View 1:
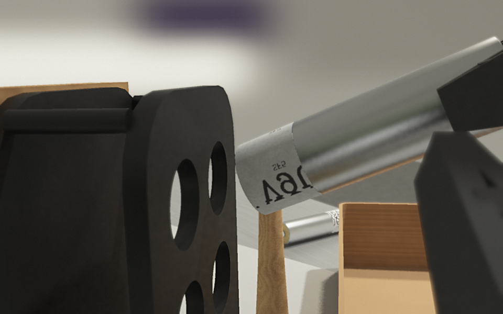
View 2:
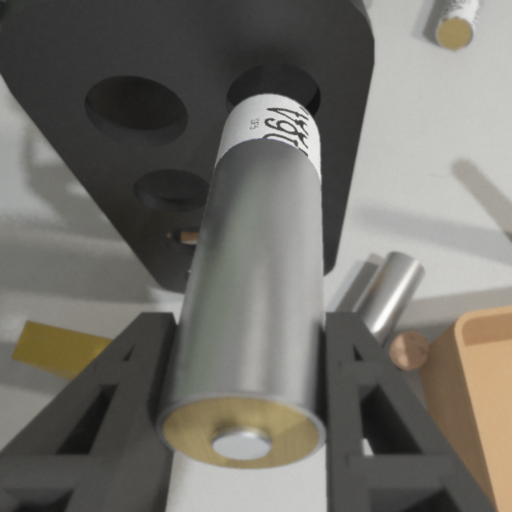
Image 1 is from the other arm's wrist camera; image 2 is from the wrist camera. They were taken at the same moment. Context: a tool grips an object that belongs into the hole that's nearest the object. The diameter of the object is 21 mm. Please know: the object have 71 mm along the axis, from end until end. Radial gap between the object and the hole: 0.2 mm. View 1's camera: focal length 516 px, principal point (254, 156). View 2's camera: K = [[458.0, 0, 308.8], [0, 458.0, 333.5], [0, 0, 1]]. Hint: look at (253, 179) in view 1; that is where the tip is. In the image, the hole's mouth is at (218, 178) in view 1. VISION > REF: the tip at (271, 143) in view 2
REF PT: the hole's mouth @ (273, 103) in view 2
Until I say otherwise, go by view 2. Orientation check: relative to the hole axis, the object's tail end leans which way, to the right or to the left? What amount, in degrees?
6° left

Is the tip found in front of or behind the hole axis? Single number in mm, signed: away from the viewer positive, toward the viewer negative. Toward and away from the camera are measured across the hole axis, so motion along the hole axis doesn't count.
-0.2

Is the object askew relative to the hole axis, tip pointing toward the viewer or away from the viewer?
Away

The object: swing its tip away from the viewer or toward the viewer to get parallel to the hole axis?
Toward
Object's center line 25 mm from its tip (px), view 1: (335, 147)
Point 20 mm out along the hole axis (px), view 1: (287, 179)
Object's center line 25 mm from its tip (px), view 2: (264, 213)
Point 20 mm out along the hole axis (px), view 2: (283, 180)
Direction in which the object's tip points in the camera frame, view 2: [0.00, -0.78, 0.63]
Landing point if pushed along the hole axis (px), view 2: (266, 103)
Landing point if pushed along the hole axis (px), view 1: (217, 179)

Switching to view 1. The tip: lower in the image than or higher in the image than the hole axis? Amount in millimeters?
0.2 mm lower

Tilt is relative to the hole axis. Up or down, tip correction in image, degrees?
Up 21°

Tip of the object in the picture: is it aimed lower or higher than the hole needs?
lower
